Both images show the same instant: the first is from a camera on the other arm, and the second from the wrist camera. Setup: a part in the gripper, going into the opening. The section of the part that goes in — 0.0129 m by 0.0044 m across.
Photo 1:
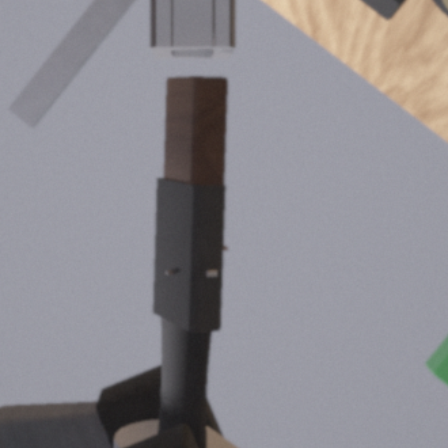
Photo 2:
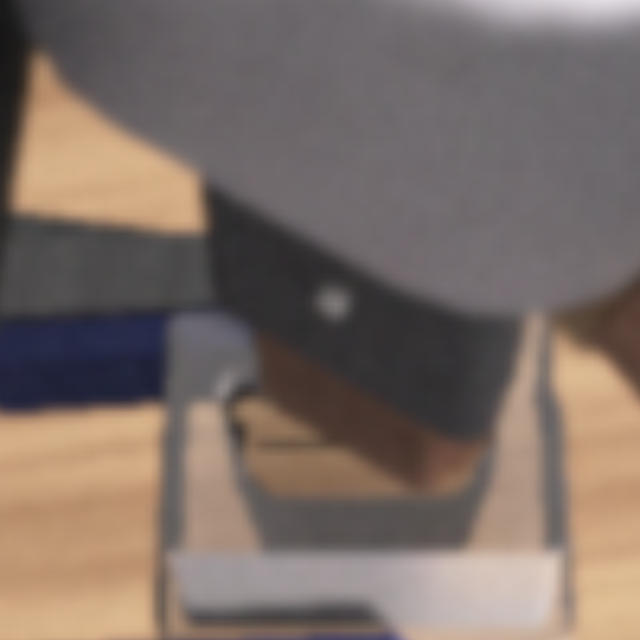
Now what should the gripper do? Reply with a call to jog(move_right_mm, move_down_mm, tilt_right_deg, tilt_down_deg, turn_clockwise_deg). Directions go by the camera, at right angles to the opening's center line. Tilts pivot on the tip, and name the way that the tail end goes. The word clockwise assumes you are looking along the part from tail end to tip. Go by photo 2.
jog(0.0, 0.1, -1, -2, -28)
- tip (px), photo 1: (193, 77)
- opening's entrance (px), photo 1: (192, 53)
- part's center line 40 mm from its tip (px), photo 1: (184, 353)
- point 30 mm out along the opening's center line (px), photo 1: (192, 262)
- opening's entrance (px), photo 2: (361, 429)
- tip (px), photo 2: (360, 408)
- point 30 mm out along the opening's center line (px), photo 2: (355, 224)
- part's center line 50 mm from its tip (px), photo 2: (370, 34)
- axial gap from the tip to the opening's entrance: 3.4 mm
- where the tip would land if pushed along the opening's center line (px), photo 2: (361, 427)
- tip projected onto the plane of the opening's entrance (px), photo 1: (193, 53)
